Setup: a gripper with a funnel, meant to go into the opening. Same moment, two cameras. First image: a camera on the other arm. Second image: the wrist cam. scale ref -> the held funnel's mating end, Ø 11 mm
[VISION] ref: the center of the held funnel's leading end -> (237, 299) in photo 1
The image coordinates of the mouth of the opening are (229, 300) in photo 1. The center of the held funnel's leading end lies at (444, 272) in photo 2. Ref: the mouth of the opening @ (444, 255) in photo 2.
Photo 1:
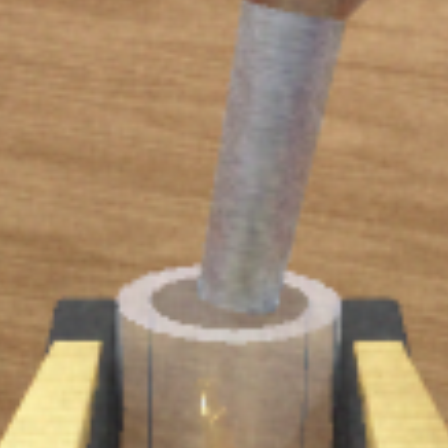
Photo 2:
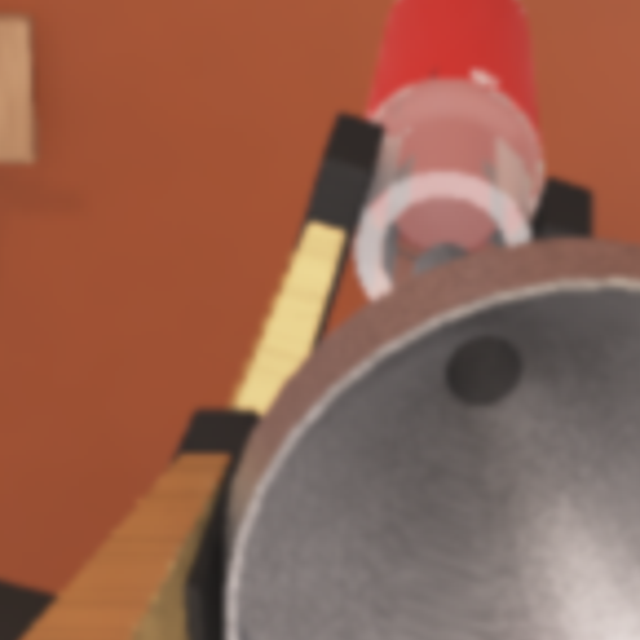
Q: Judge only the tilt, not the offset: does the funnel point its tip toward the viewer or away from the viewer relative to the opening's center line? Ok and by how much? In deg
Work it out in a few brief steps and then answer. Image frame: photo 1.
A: If it were straight, the funnel would be seen about 70° from end-on
It's seen about 74° from end-on
Its back end leans 74 - 70 = 4° away from the viewer, so its tip points toward the viewer
So: toward, 4°
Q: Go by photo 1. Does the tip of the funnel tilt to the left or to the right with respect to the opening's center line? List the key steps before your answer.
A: Tip at (237, 299)
30 mm back along its center line: (291, 25)
If it were straight, that would be at (244, 22)
The difference has a component of 47.6 px to the right
At about 9.75 px/mm, that's 47.6 / 9.75 = 4.9 mm
Its back end leans asin(4.9 / 30) = 9° that way, so its tip points to the left
So: left
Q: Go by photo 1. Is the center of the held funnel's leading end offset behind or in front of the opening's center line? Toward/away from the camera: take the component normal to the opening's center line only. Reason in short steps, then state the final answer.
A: Photo 1: tip at (237, 299), opening at (229, 300)
Photo 2: tip at (444, 272), opening at (444, 255)
Let g be the gap along the axis, d the offset away from photo 1's camera, and s the offset to the right in photo 1
s ≈ 0.8 mm
In photo 1 it looks 0.1 mm out along the axis: 0.94 g + 0.34 d = 0.1
In photo 2 it looks 2.4 mm out along the axis: 0.38 g - 0.9 d + 0.23 s = 2.4
Solving: g = 0.9 mm, d = -2.1 mm
So: in front
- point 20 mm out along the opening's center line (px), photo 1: (233, 122)
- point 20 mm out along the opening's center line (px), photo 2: (440, 314)
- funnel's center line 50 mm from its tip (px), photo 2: (512, 442)
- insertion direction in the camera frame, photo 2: [-0.04, -0.38, 0.92]
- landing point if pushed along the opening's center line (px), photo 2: (444, 270)
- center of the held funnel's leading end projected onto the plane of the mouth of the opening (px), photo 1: (236, 307)
